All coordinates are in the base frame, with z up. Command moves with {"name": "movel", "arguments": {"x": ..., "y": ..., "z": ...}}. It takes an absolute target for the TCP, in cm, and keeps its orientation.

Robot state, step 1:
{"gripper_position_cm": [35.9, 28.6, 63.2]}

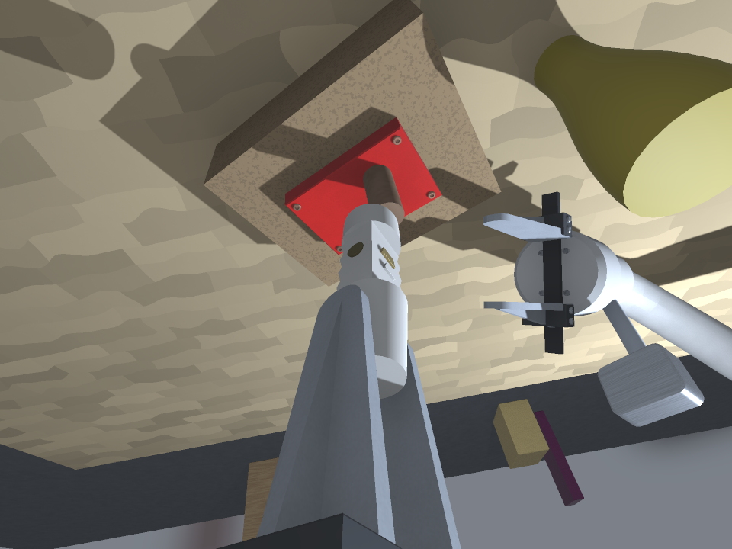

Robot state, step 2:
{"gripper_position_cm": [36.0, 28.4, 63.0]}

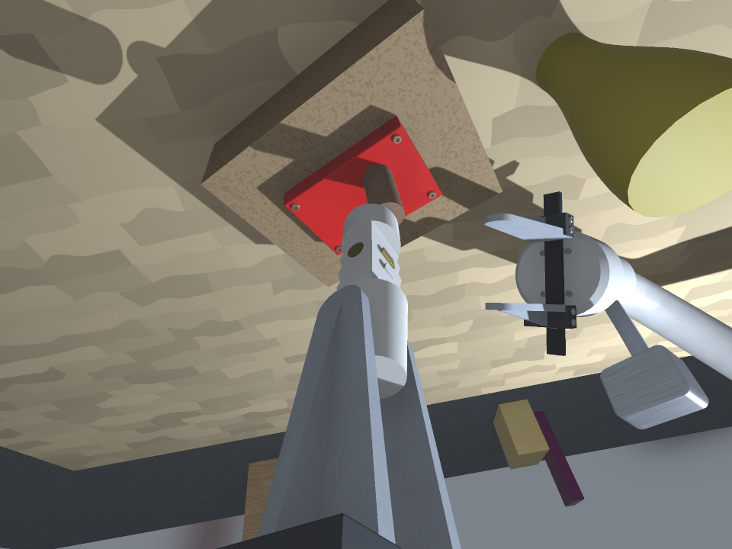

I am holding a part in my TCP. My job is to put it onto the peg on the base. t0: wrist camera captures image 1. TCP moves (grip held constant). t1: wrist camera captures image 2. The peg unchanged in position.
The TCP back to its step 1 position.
{"name": "movel", "arguments": {"x": 35.9, "y": 28.6, "z": 63.2}}
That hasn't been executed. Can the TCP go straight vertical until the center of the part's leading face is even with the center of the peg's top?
{"name": "movel", "arguments": {"x": 36.0, "y": 28.4, "z": 62.1}}
